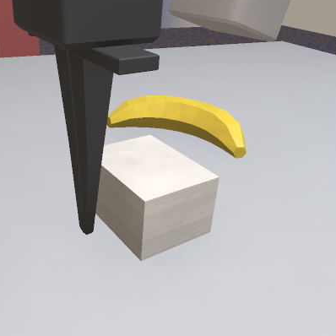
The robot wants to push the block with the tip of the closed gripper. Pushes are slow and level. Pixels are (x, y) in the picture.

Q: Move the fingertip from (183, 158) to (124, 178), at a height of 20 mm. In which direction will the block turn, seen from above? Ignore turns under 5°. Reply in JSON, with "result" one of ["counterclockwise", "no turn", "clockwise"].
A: {"result": "counterclockwise"}
